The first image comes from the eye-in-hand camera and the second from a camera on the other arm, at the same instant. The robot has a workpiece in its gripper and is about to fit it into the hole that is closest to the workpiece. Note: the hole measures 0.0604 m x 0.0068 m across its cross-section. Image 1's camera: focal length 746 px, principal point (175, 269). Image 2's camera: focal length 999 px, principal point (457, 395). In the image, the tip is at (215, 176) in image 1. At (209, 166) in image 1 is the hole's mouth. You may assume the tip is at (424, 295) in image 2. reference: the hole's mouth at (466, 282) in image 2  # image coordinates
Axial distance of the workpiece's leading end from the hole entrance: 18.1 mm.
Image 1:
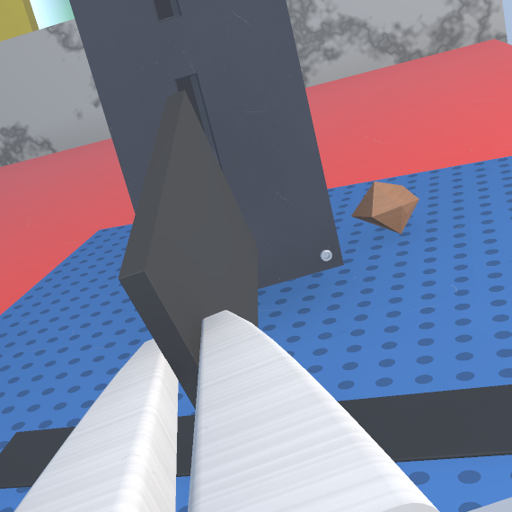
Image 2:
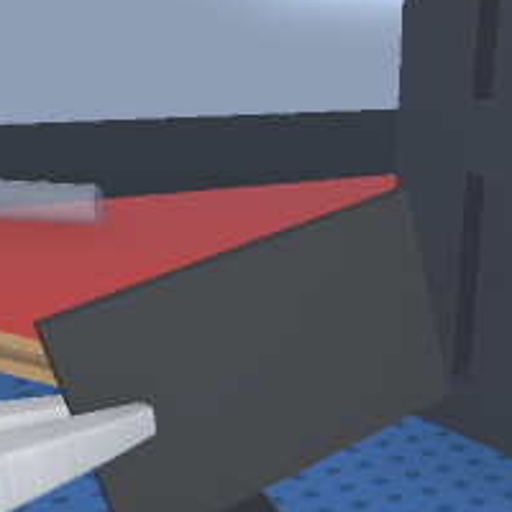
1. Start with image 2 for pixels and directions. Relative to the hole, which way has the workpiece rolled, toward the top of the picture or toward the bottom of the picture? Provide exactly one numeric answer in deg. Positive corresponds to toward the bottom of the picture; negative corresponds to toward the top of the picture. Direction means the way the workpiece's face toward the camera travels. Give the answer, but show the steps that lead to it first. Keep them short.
Across its tip, its midline runs from (401, 188) to (445, 392)
Matched to the hole, that would run from (411, 191) to (435, 387)
So it's rolled about 9° toward the top of the picture
=> -9

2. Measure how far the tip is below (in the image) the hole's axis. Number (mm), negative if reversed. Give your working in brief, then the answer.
Tip at (424, 295), hole at (466, 282)
Gap along the axis ≈ 18.1 mm
Pushed straight in, it lands at (466, 282)
Its miss has a component of 0.1 px toward the top of the picture
Scale that way ≈ 3.54 px/mm
Offset = 0.1 / 3.54 = 0.0 mm
=> 0.0

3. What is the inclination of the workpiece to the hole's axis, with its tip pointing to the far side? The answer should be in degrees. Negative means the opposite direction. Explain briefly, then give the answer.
If it were straight, the workpiece would be seen about 44° from end-on
It's seen about 61° from end-on
Its tail end leans 61 - 44 = 17° to the far side, so its tip points to the near side
=> -17
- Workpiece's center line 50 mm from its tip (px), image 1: (206, 263)
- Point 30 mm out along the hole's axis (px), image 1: (219, 184)
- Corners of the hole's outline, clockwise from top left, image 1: (175, 81), (195, 75), (240, 245), (222, 250)
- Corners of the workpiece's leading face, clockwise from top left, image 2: (395, 187), (407, 190), (451, 394), (439, 389)
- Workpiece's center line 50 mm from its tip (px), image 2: (262, 366)
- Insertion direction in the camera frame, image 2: [0.64, -0.27, 0.72]
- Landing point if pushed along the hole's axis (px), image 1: (209, 166)

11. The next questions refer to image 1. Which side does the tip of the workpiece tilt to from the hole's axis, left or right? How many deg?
Right, 8°

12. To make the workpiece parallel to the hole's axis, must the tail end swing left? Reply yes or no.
No
